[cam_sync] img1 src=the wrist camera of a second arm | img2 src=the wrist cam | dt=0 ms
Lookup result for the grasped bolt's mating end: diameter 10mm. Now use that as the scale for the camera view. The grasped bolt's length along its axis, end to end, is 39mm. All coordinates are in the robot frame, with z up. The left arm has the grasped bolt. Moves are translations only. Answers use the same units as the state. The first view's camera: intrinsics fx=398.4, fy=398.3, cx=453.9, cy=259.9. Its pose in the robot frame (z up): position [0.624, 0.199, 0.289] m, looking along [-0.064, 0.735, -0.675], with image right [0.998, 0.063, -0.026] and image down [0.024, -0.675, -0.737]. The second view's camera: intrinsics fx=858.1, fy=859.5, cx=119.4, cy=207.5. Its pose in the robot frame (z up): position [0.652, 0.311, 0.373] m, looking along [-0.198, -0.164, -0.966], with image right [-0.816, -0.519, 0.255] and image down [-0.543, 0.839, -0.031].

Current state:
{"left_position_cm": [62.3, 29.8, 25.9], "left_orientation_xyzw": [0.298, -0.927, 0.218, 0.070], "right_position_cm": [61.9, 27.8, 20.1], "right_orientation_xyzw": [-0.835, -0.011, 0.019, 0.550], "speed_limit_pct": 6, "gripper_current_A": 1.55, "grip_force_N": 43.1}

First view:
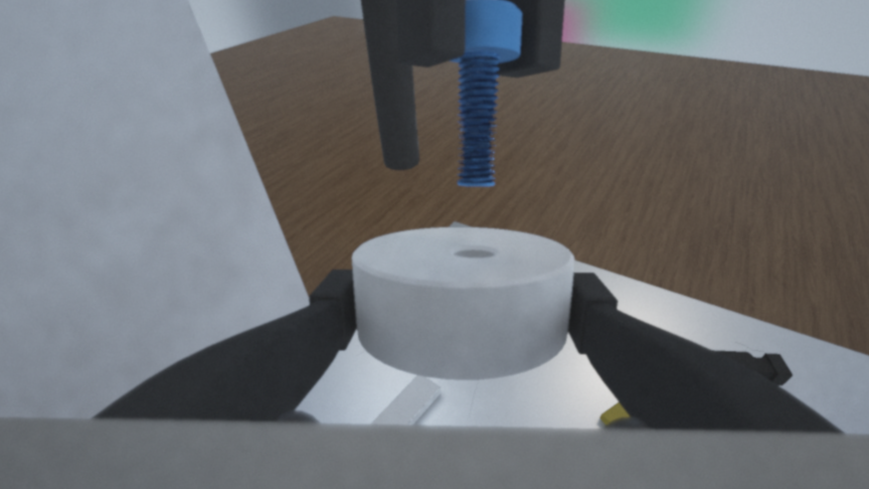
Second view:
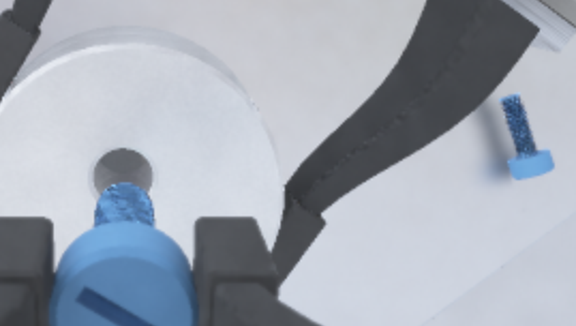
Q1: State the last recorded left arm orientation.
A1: [0.298, -0.927, 0.218, 0.070]

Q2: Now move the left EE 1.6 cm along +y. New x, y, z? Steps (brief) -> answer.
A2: Now at [62.3, 29.8, 25.9]
Move by [0.0, 1.6, 0.0]
x: 62.3 + 0.0 = 62.3
y: 29.8 + 1.6 = 31.4
z: 25.9 + 0.0 = 25.9
Final answer: [62.3, 31.4, 25.9]
